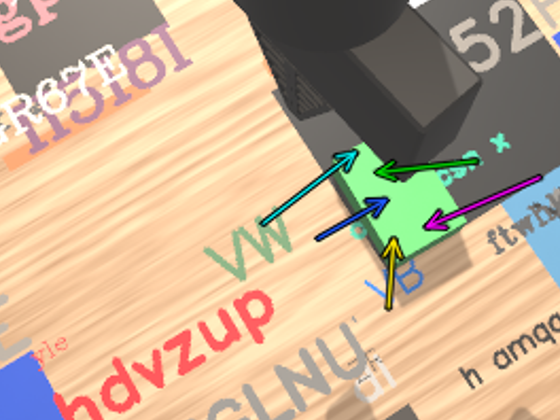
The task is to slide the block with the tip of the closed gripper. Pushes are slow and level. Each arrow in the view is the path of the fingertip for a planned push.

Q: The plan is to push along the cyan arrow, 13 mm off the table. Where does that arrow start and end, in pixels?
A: From (263, 223) to (354, 153)

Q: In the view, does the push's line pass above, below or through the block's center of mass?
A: Above it

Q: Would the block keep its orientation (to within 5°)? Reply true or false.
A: false
